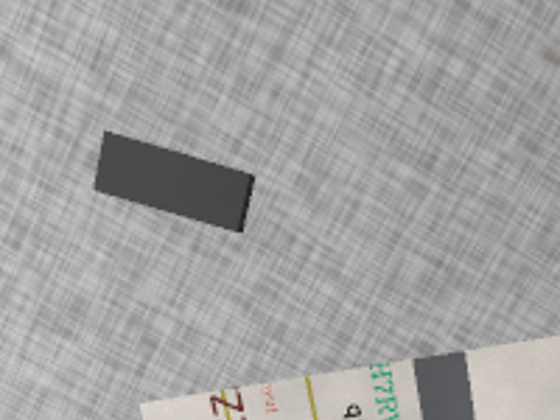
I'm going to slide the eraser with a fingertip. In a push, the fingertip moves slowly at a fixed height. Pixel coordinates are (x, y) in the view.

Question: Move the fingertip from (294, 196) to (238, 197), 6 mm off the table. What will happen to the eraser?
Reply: It slides along with almost no turn.
